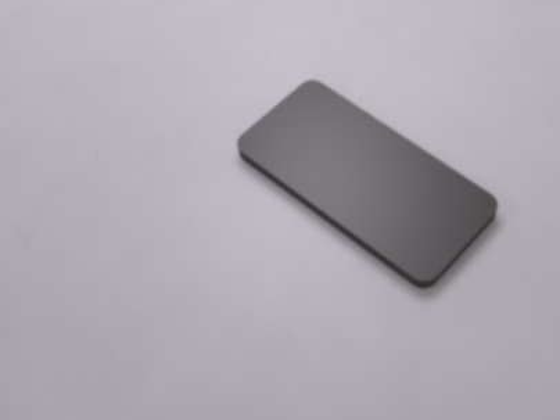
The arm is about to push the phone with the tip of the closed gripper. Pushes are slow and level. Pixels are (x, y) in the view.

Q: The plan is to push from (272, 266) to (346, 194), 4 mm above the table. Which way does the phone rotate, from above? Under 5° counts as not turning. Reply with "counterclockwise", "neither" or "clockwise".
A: neither
